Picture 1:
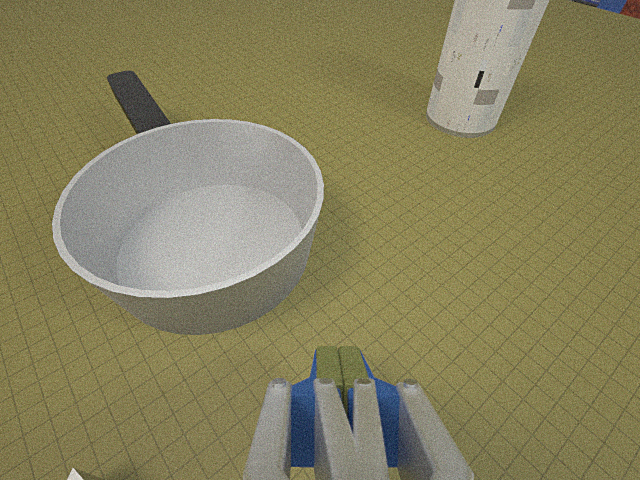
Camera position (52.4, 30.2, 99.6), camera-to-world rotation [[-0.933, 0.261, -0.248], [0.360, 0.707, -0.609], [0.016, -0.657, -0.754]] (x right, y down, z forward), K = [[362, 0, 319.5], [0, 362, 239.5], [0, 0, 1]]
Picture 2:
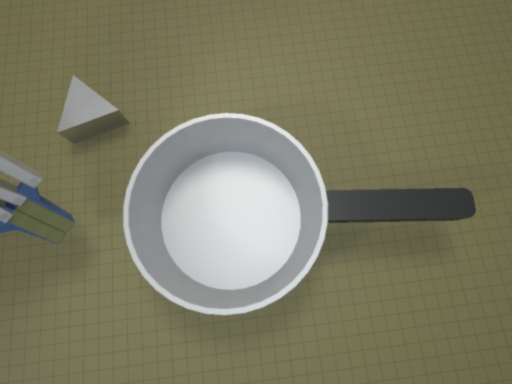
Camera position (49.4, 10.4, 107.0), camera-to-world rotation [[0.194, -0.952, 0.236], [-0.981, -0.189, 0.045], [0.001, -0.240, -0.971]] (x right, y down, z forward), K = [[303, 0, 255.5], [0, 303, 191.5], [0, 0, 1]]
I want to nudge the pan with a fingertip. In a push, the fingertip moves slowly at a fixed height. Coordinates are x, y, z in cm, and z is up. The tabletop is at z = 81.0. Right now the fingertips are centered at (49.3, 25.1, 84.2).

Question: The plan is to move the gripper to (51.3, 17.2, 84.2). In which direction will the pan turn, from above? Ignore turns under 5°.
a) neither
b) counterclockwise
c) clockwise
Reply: a

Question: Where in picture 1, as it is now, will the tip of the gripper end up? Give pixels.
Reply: (247, 253)

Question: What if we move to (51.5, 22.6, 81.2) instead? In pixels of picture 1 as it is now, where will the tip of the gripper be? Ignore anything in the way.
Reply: (276, 367)

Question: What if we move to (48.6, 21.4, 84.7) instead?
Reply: (323, 294)
